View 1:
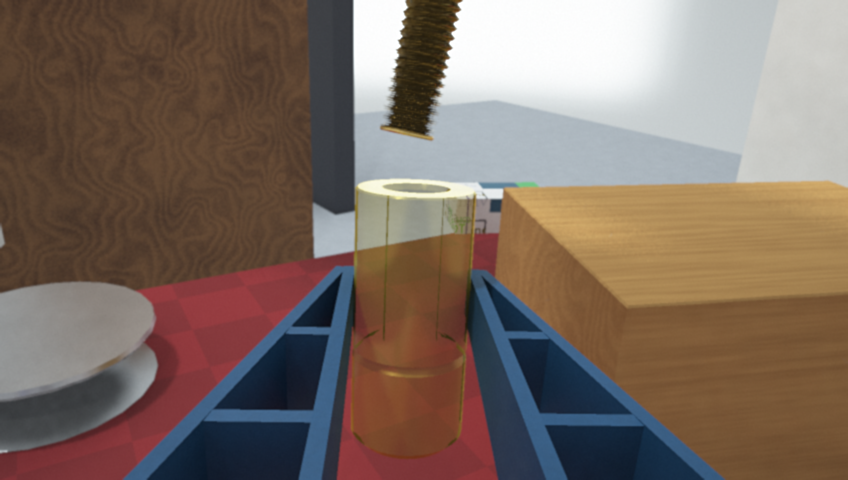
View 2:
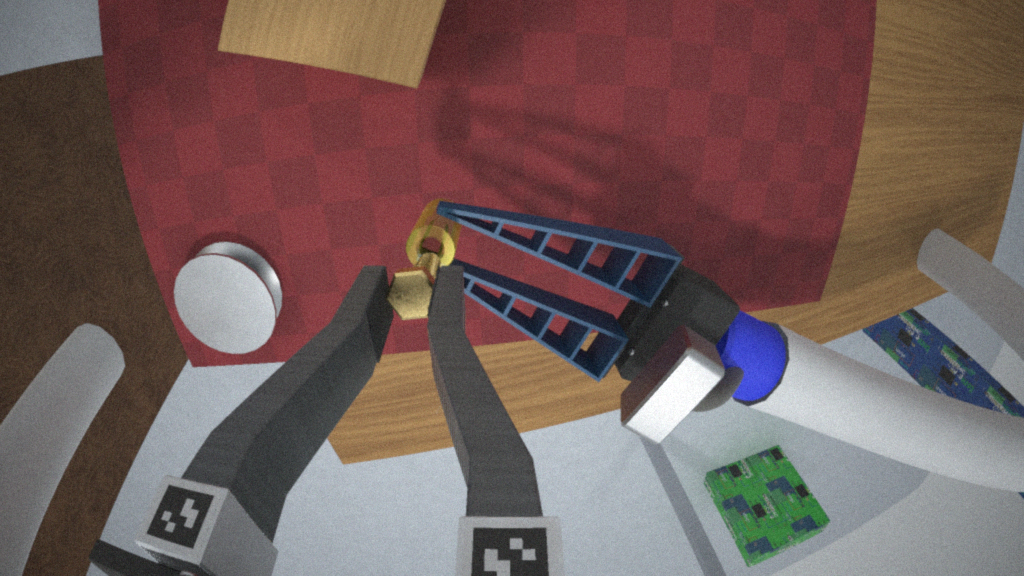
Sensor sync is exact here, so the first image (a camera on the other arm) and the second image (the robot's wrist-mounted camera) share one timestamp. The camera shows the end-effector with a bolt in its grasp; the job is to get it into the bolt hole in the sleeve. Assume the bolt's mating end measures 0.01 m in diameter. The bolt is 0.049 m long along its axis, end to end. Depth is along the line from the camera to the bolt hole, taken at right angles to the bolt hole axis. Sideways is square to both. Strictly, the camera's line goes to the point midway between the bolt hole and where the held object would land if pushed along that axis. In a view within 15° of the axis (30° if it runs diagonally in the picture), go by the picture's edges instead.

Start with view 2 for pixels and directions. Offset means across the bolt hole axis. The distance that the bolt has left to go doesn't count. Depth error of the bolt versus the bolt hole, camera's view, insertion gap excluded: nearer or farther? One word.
farther
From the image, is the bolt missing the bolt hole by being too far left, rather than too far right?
No
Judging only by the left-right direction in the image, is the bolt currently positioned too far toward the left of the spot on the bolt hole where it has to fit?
No
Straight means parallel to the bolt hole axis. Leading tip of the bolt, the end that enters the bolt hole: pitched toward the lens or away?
Away
